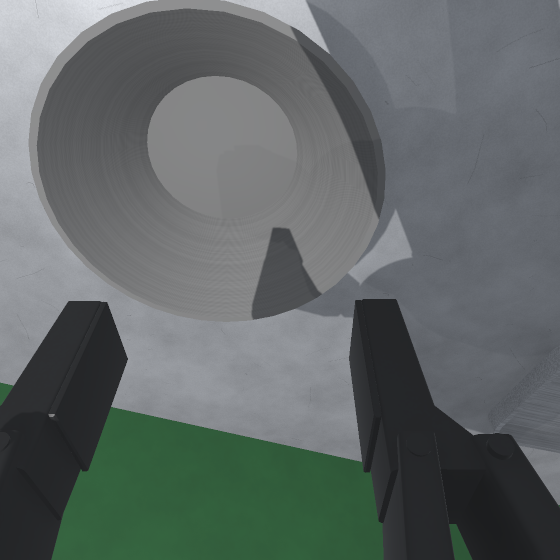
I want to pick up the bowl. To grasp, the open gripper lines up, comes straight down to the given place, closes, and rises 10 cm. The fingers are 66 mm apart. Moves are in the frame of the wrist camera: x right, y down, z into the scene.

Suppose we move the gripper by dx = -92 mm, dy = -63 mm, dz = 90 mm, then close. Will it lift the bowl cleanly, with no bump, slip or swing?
No
